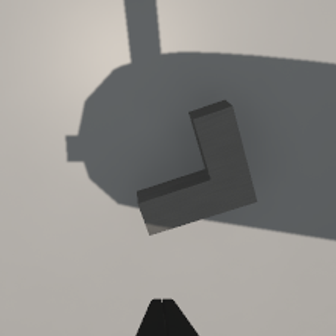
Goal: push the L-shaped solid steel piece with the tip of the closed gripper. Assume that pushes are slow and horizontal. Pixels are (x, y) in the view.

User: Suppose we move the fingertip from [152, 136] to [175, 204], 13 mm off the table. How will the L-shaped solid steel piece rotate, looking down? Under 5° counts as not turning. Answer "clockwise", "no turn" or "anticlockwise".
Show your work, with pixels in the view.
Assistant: In the view, it goes mostly down.
The center of mass is at [203, 176].
The push's line passes left of the center of mass.
Pushing down, left of the center of mass, turns it counterclockwise.
Answer: anticlockwise
